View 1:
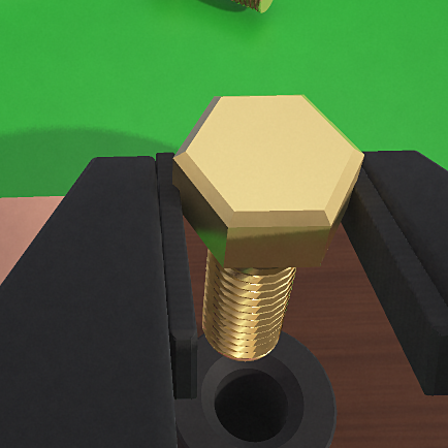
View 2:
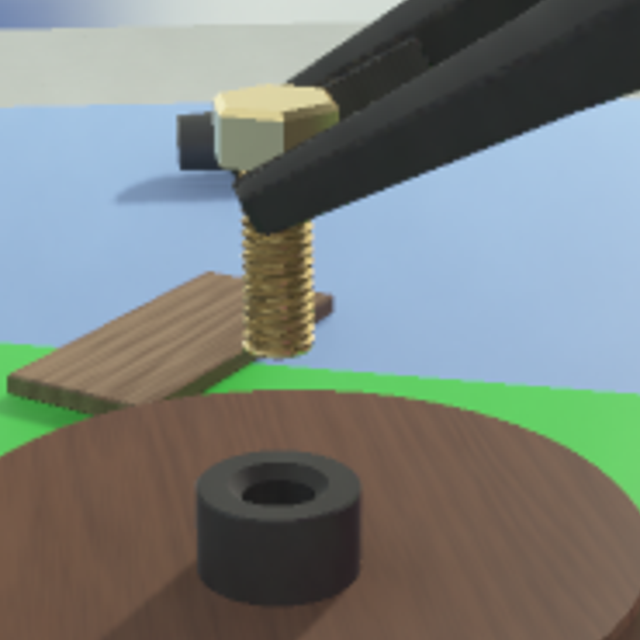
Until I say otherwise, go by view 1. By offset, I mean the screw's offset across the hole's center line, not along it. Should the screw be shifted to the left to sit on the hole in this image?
No
